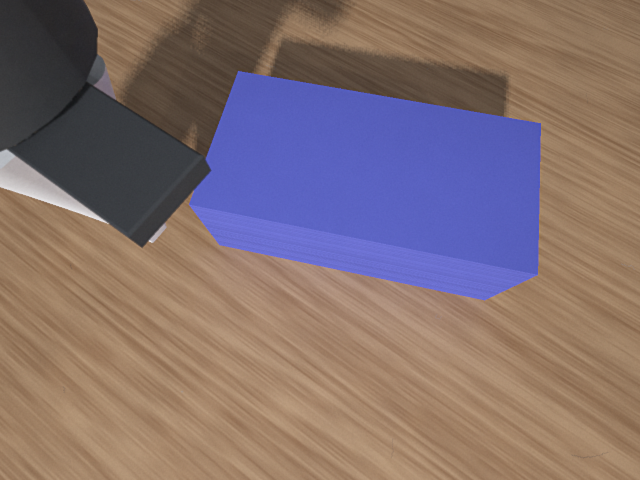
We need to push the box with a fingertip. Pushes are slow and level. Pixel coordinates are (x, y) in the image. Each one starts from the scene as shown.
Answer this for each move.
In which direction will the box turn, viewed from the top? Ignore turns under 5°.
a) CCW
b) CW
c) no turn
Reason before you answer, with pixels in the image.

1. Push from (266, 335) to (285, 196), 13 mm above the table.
Center of mass: (365, 189)
Looking along the push, its line passes 41 mm left of the center of mass.
Pushing on the left turns it clockwise.
Answer: b

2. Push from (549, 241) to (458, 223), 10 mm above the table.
Center of mass: (365, 189)
Looking along the push, its line passes 1 mm left of the center of mass.
That leaves almost no lever to turn it.
Answer: c

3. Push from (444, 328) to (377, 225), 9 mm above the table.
Center of mass: (365, 189)
The line of the push goes through the center of mass.
The fingertip meets that side 41° from head-on, so it slides along it, and the force ends up right of the center of mass.
That turns it counterclockwise.
Answer: a
